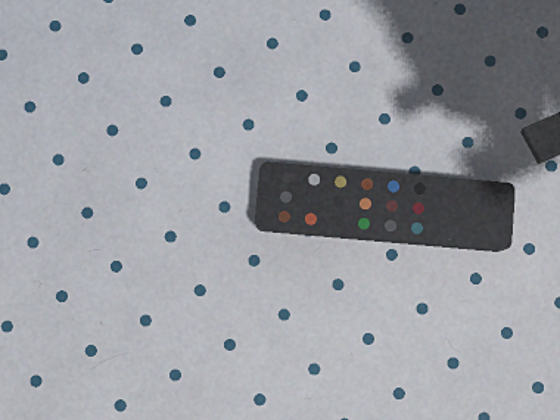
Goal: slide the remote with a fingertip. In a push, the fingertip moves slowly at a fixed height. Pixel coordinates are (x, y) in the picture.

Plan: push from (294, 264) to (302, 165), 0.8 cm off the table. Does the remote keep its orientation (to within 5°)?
No
